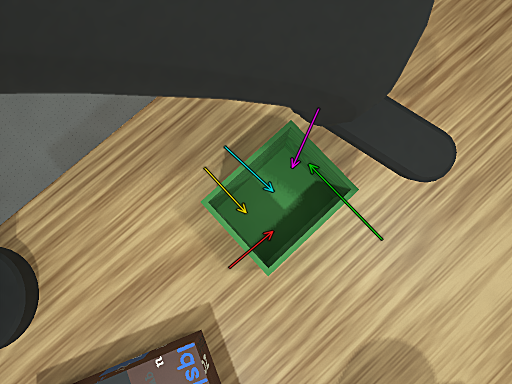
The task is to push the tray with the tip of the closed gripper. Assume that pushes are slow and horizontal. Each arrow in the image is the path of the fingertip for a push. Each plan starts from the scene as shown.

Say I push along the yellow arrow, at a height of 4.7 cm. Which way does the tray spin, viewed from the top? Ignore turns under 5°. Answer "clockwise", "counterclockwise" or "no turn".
counterclockwise

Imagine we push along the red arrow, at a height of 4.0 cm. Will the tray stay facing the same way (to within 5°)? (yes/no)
no
